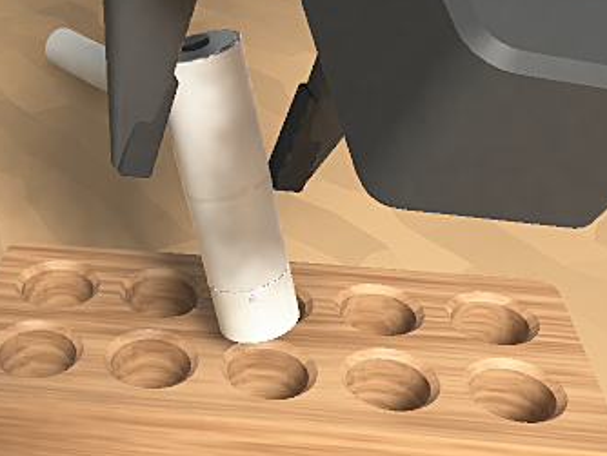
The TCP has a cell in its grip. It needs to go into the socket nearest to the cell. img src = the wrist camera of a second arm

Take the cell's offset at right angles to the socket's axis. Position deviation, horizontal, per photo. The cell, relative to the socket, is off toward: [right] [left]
Left
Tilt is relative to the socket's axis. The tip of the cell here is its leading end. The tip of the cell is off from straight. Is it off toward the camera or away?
toward
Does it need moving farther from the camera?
No.
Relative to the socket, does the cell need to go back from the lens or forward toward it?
Forward toward the lens, 4 mm.
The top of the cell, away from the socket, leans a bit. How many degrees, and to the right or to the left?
17.0° to the left
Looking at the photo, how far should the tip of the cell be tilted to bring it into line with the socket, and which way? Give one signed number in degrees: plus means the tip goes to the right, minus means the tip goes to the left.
-17.0°
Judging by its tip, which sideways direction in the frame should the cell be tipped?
Left
